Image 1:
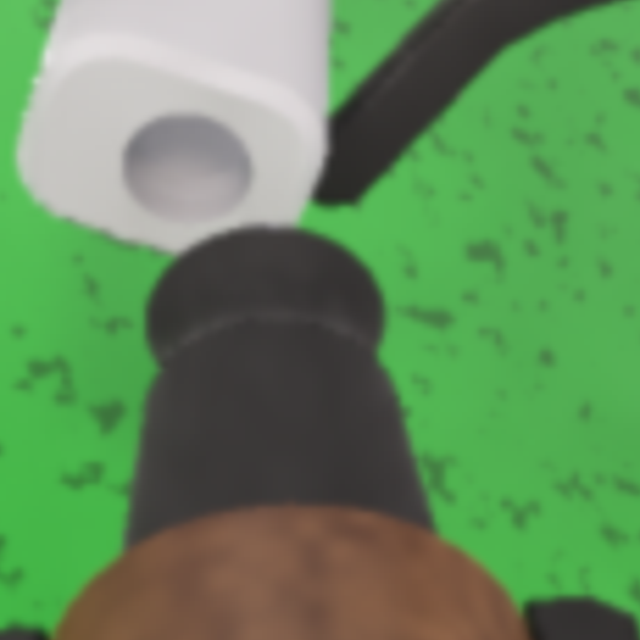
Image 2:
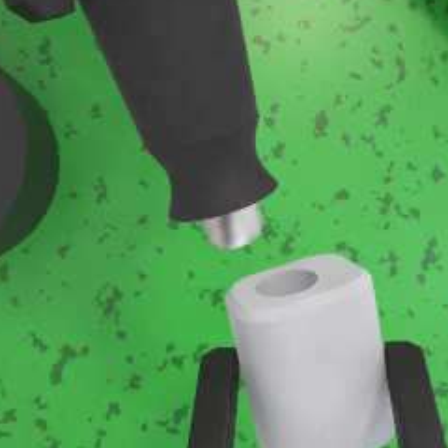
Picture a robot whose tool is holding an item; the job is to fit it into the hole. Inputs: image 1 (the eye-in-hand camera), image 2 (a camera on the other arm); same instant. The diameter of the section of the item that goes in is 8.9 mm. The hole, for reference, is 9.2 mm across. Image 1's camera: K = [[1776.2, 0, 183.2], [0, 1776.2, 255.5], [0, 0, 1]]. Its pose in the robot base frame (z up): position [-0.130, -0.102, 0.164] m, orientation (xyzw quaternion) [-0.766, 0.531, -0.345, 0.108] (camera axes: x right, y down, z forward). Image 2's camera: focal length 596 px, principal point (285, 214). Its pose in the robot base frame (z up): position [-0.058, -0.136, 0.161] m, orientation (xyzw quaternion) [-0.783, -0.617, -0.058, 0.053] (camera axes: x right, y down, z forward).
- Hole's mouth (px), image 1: (186, 169)
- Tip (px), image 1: (261, 267)
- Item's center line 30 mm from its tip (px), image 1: (283, 605)
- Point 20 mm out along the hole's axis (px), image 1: (159, 347)
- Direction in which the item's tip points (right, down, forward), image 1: [0.00, -0.59, 0.81]
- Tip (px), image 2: (236, 238)
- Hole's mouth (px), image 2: (287, 282)
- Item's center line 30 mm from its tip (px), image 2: (166, 16)
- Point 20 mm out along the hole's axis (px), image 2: (259, 148)
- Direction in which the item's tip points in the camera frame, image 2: [0.26, 0.91, 0.32]
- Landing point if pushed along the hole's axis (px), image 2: (248, 295)
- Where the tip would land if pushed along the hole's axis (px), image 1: (267, 194)

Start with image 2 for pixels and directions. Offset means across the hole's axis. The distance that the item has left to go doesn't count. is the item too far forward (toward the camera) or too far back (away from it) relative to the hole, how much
too far forward, 2 mm

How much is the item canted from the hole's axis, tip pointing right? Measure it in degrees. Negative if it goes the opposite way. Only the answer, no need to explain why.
4.5

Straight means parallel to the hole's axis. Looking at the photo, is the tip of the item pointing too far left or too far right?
It's pointing too far right.

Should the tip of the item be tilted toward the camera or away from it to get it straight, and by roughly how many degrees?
Toward the camera, 2.3°

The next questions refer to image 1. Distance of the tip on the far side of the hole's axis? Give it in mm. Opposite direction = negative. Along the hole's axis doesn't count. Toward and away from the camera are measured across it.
1

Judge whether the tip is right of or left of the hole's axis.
Right

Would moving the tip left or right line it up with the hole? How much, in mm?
Left, 6 mm

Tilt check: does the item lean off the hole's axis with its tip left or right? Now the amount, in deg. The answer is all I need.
Left, 5.1°

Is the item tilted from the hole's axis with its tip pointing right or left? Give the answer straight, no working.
Left
